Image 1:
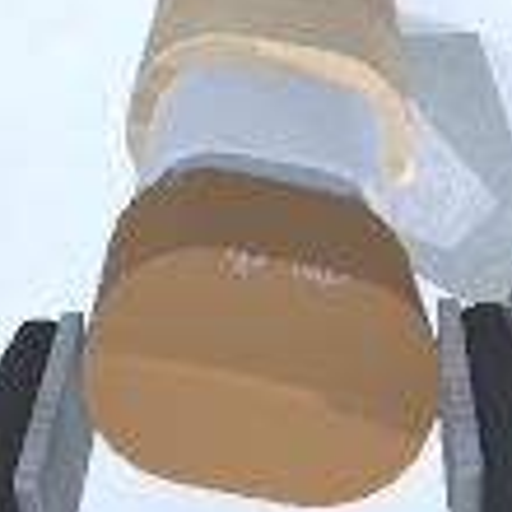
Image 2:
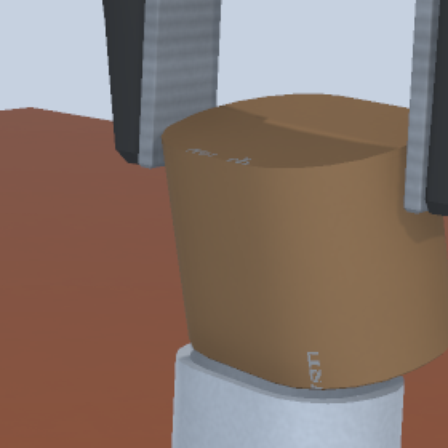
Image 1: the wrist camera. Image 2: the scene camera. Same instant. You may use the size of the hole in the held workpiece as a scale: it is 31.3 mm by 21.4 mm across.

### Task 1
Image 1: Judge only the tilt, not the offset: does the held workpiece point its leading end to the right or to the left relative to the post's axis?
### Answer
left
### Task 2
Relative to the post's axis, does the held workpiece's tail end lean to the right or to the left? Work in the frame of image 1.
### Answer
right
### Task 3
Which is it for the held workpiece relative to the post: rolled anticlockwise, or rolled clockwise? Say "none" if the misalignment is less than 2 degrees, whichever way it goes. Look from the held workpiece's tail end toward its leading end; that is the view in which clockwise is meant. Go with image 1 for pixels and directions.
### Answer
clockwise
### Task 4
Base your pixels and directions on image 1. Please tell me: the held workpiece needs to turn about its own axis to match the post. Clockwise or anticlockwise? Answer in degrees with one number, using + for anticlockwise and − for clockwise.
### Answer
+4
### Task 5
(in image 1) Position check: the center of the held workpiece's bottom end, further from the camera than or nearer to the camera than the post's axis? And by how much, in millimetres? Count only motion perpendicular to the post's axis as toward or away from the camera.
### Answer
further, 5.9 mm
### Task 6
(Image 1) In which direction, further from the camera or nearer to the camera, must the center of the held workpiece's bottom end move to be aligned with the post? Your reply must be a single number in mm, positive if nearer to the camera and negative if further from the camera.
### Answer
+5.9
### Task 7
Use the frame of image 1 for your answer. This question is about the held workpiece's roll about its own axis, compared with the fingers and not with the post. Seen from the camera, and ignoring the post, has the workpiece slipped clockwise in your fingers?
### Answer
Yes
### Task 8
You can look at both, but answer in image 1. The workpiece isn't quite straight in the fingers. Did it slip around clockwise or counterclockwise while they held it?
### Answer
It slipped around clockwise, 17 degrees.
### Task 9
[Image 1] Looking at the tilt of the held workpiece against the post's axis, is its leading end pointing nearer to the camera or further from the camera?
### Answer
further
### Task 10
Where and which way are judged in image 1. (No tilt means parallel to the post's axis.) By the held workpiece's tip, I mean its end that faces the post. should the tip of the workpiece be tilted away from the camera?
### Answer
no
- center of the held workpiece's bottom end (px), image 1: (258, 284)
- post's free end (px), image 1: (260, 227)
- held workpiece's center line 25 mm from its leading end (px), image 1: (262, 375)
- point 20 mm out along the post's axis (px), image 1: (252, 325)
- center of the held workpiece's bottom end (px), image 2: (320, 335)
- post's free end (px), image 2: (288, 366)
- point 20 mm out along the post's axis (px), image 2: (297, 203)
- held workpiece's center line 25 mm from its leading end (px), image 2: (296, 141)
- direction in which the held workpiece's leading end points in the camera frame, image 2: [0.11, 0.97, 0.22]
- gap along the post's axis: 2.8 mm
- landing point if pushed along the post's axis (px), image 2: (319, 357)
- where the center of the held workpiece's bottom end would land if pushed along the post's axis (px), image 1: (259, 271)
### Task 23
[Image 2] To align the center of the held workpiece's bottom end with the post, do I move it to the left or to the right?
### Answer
left
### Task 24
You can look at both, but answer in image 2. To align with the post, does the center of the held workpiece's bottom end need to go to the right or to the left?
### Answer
left
